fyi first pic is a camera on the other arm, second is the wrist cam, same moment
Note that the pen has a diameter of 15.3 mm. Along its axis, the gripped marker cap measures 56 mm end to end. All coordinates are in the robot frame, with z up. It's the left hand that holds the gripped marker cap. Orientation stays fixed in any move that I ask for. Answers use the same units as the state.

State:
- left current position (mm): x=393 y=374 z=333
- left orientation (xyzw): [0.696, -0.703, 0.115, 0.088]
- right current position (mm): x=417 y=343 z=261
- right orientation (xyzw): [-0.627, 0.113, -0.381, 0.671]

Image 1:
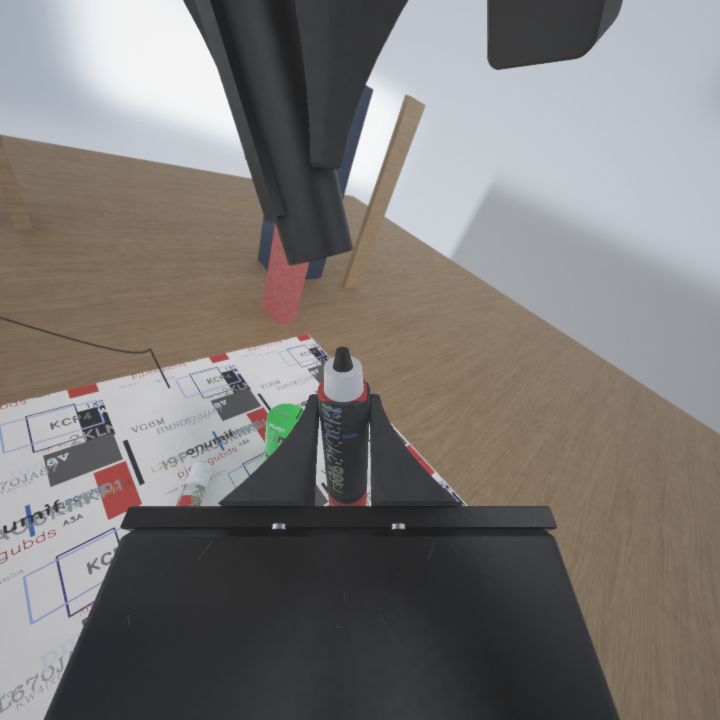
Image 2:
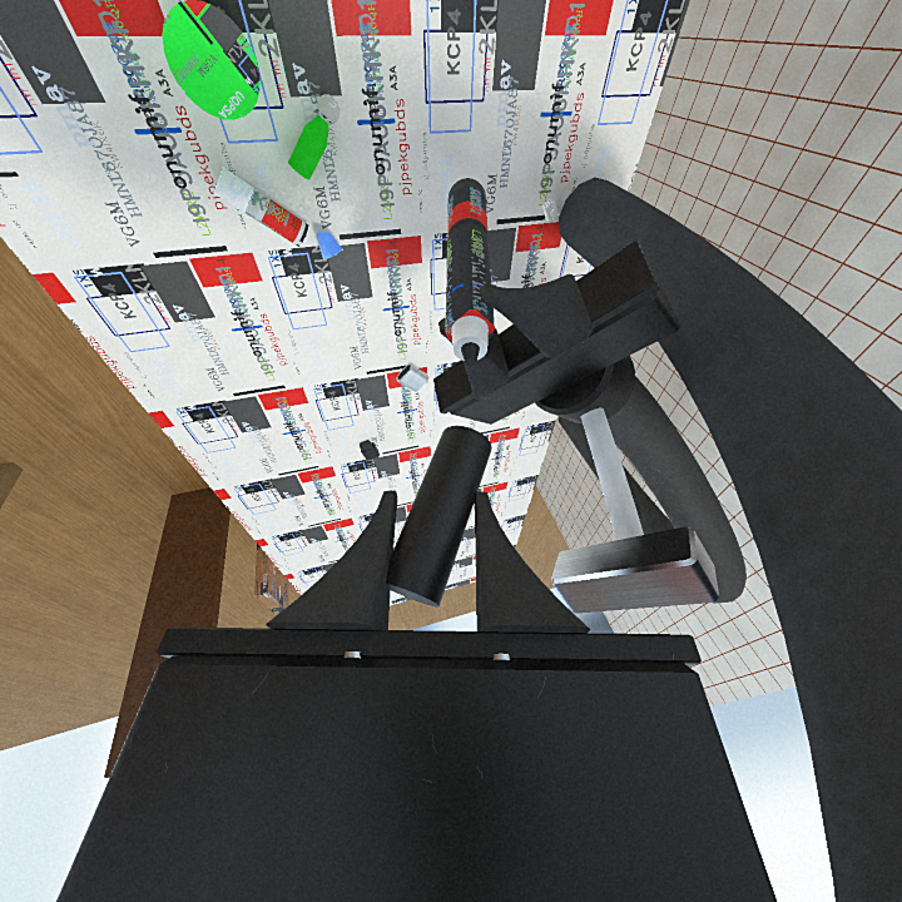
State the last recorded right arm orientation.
[-0.627, 0.113, -0.381, 0.671]
